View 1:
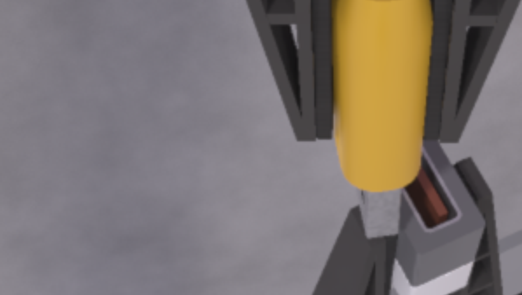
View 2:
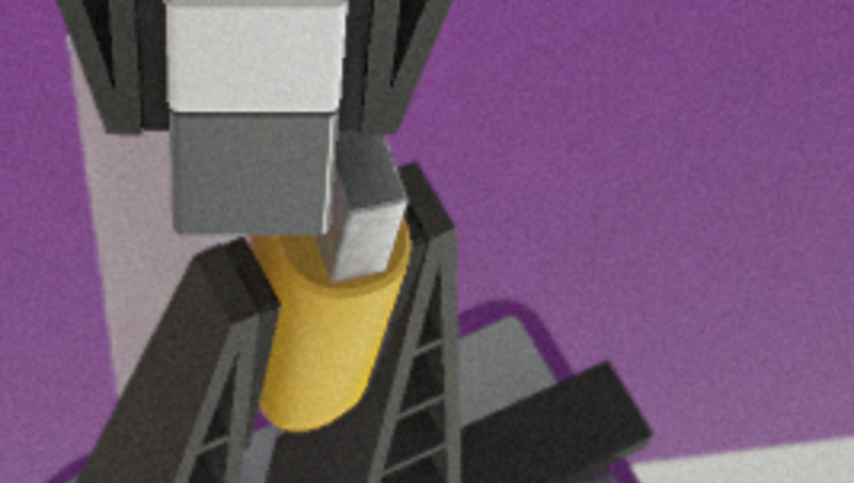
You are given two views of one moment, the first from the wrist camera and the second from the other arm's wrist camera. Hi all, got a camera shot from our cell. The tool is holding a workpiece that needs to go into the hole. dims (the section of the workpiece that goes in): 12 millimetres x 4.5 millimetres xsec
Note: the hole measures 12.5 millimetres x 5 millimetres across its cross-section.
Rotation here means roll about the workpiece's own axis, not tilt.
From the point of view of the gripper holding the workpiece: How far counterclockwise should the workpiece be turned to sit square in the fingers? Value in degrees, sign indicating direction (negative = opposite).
-10.5
